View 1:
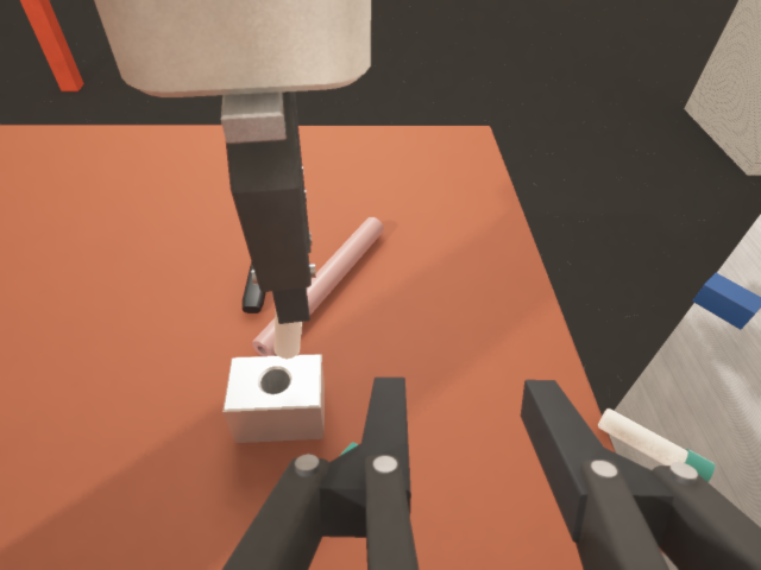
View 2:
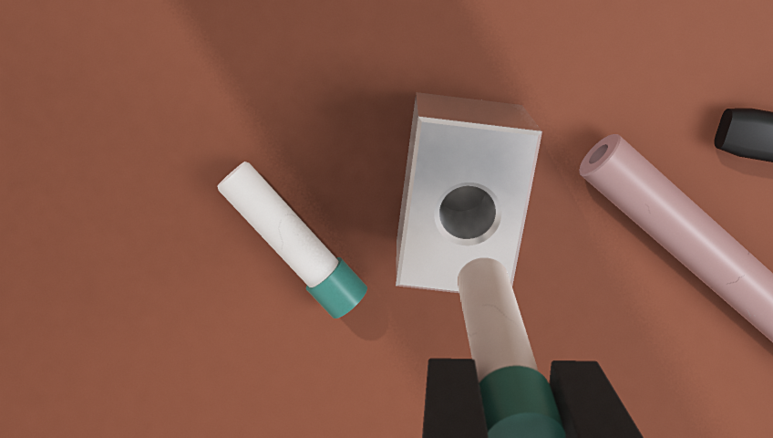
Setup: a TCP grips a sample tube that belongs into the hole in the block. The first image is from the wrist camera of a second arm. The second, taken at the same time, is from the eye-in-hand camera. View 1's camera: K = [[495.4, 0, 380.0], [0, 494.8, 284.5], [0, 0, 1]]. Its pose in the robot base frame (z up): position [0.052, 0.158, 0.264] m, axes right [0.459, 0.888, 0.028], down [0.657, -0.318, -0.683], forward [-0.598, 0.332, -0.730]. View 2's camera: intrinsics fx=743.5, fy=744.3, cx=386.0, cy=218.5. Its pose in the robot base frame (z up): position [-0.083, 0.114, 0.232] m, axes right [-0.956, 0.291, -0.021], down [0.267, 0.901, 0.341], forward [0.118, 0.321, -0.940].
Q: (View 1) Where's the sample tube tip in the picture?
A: (287, 350)
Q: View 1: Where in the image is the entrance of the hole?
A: (274, 380)
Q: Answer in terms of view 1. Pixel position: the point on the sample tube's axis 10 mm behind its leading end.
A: (287, 335)
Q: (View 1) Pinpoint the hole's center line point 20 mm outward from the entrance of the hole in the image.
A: (269, 355)
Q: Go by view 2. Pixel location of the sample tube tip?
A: (482, 277)
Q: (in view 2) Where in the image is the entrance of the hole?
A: (467, 214)
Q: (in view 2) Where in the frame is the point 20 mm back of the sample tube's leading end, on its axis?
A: (496, 332)
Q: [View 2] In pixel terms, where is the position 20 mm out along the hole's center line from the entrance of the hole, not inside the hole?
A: (475, 245)
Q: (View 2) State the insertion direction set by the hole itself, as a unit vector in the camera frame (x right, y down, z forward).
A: [0.02, -0.34, 0.94]
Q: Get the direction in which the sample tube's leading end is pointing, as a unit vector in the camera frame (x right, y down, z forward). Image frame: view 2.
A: [-0.02, -0.47, 0.88]
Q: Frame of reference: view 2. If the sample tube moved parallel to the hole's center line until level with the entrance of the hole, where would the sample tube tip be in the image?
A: (474, 244)
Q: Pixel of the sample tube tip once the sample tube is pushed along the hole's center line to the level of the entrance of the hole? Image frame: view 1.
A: (291, 374)
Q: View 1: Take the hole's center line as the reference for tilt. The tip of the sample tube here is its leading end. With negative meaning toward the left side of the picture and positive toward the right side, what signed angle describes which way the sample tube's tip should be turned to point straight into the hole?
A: +8°
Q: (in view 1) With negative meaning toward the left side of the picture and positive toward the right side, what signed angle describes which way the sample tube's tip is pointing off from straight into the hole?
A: -8°
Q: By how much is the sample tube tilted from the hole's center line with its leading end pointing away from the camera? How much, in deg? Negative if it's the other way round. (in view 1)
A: -2
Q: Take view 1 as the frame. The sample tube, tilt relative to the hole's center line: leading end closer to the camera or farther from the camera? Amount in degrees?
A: 2° closer
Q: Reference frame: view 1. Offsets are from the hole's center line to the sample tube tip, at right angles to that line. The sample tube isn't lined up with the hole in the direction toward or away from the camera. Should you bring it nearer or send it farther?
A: Nearer
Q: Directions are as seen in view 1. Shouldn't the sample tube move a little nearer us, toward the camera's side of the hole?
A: Yes
